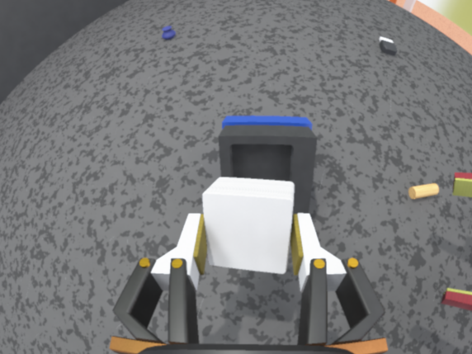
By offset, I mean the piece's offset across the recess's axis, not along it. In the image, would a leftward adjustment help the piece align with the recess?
No

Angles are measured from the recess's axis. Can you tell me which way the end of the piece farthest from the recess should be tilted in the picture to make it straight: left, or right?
Right

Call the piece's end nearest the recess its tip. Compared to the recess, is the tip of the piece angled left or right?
Right.

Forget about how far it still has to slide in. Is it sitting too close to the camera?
No

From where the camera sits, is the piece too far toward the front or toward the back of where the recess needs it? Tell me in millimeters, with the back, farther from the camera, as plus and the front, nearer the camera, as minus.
+7 mm

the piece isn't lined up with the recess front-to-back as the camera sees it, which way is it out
back, away from the camera

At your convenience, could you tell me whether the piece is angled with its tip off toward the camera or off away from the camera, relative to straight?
Away

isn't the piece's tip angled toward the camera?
no
